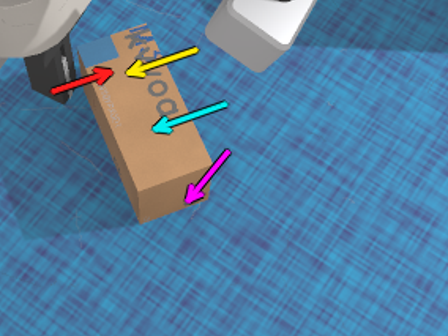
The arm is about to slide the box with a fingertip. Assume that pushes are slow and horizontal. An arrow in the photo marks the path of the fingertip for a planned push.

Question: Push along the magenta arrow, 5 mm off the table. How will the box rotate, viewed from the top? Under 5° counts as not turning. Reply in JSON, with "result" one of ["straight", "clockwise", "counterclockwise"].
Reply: {"result": "clockwise"}
